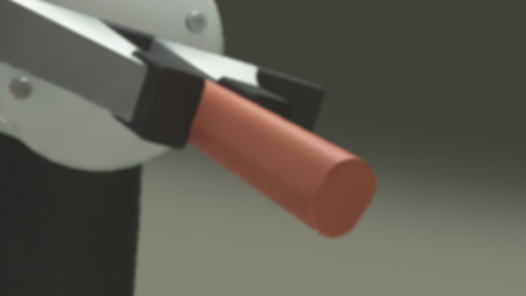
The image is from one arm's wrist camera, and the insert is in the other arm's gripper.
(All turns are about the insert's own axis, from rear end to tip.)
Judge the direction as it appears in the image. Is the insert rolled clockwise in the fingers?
Yes
